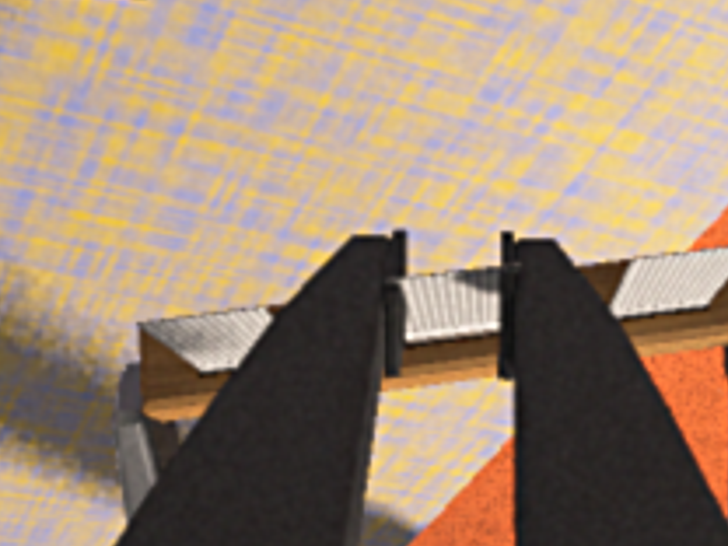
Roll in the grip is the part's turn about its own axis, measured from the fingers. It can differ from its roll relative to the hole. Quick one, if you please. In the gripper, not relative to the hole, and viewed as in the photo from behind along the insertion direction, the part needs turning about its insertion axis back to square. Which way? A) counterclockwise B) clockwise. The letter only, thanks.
B

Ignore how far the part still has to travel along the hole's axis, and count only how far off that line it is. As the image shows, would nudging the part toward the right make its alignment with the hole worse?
Yes

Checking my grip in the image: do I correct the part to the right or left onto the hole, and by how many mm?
Left, 0.9 mm

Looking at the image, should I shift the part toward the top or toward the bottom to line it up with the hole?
Shift it toward the top of the image.
